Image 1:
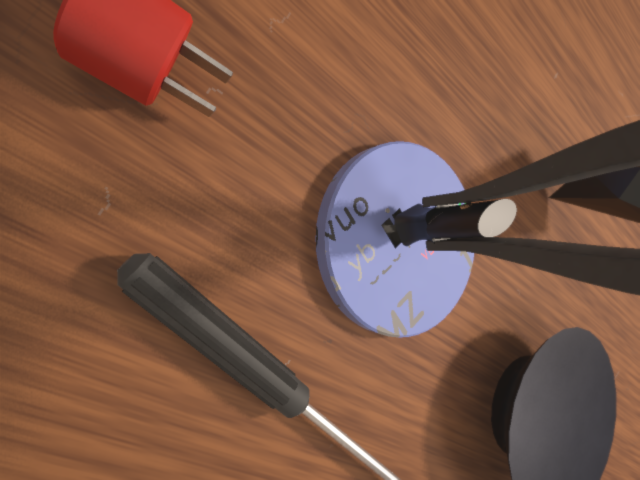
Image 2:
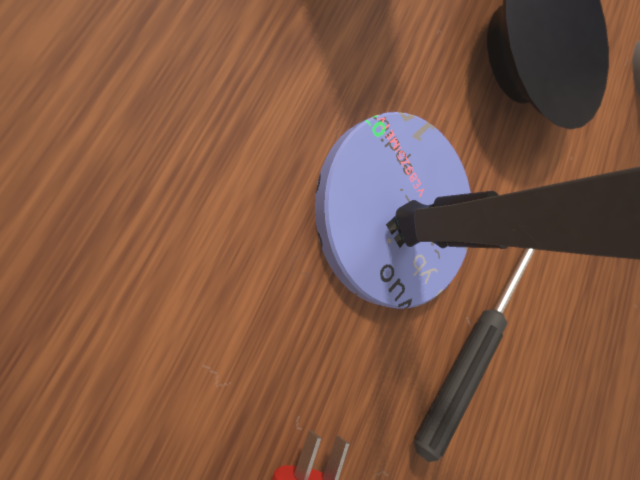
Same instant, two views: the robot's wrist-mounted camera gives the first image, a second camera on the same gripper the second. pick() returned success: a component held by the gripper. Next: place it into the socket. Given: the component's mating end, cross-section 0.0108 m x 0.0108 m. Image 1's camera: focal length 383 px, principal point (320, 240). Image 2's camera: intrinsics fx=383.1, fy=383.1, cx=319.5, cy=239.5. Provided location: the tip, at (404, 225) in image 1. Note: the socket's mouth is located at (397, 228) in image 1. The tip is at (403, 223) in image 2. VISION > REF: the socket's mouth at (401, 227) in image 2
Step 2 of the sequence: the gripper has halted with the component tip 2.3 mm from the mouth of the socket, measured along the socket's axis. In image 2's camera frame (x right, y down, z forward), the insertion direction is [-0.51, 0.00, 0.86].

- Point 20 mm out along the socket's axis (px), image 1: (433, 226)

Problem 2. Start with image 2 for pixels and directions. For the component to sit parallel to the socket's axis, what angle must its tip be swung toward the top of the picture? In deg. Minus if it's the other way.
-1
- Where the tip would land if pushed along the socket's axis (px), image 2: (399, 224)

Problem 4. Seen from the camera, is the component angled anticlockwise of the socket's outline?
No

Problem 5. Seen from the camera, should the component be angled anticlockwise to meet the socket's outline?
Yes
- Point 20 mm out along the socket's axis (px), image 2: (438, 226)
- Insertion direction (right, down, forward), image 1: [-0.49, 0.00, 0.87]
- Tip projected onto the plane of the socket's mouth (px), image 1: (400, 225)

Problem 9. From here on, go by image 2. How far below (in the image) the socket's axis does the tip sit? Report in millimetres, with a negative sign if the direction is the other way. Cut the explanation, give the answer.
-1.6
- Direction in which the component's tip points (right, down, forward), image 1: [-0.48, 0.02, 0.88]
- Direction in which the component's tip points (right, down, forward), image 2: [-0.49, -0.01, 0.87]
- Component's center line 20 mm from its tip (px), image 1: (440, 222)
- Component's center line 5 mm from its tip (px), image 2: (411, 223)

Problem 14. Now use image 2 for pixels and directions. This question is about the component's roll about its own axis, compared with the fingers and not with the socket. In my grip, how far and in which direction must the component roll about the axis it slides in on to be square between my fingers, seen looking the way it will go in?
19° clockwise

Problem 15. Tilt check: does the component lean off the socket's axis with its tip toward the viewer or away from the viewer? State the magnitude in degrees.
1° away

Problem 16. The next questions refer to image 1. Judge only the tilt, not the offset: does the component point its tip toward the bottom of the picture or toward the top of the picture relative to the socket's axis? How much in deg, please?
1° down
